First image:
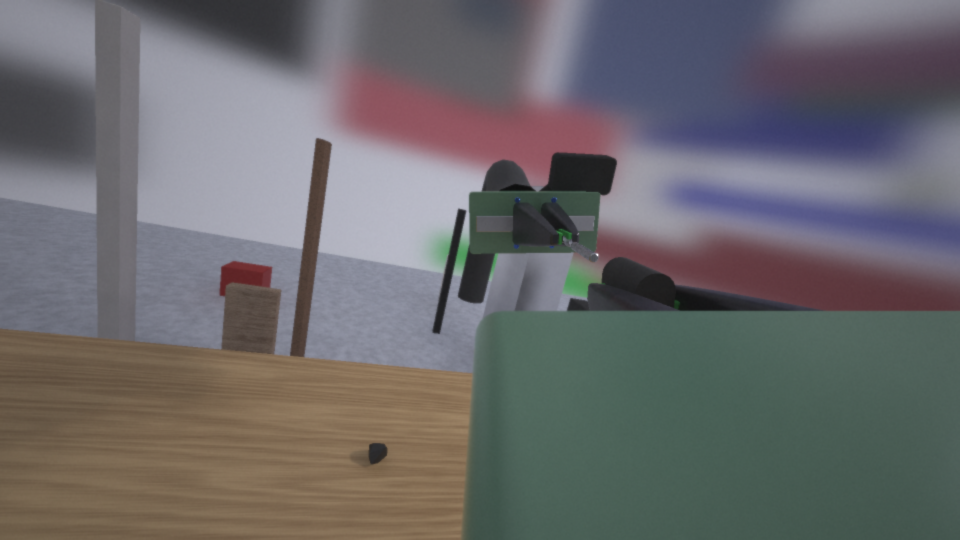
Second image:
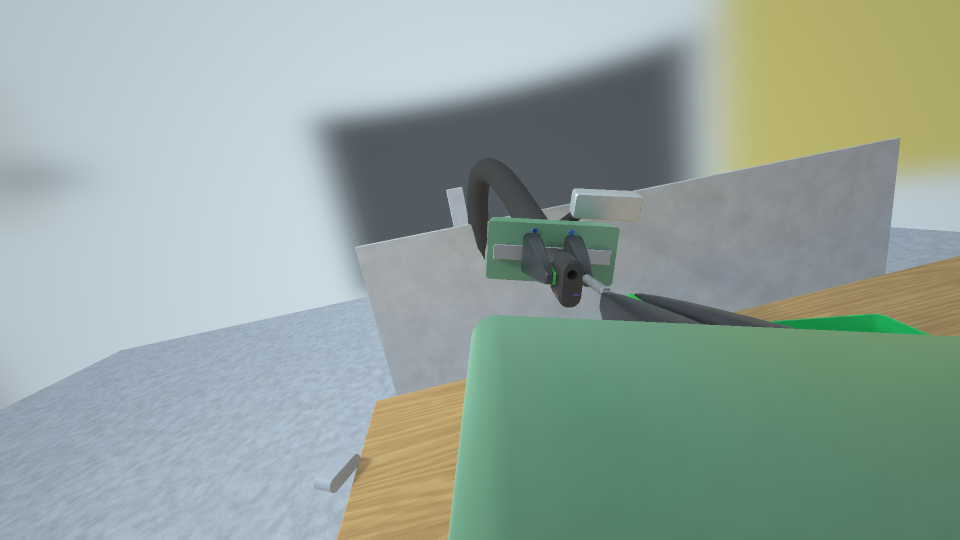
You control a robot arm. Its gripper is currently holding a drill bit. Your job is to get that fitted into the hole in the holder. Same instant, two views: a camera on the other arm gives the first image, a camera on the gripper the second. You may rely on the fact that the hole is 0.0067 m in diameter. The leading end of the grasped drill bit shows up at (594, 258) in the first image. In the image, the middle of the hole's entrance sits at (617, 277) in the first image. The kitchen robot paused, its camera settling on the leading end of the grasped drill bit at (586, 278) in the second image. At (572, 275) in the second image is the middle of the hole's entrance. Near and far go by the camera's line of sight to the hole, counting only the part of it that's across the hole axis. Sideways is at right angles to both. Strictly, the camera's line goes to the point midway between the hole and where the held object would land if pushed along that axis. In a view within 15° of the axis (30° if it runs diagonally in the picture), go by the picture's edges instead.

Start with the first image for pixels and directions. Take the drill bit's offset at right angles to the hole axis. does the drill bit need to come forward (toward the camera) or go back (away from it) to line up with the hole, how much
back, 3.7 mm
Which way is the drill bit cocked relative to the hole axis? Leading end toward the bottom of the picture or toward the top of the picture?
Down
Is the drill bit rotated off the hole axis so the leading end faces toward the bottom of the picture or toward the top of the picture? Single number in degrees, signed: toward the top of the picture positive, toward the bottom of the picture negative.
-2
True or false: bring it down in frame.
True
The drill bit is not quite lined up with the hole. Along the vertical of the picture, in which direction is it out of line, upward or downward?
Upward
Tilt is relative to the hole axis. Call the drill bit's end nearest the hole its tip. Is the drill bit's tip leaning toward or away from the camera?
It's leaning away from the camera.
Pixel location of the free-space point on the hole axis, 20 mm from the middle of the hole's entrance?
(599, 266)
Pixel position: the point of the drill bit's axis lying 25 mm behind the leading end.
(577, 247)
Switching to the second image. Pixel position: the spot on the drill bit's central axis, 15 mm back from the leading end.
(595, 284)
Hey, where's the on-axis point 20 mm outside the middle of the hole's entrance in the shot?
(580, 283)
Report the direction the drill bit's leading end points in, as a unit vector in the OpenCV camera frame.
[-0.01, -0.19, 0.98]
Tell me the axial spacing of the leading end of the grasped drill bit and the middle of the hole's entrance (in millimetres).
23.4 mm
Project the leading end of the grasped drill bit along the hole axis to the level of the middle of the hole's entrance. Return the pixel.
(576, 269)
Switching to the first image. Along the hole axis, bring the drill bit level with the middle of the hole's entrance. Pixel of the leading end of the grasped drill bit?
(613, 268)
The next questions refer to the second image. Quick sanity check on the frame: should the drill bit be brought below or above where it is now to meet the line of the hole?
Below
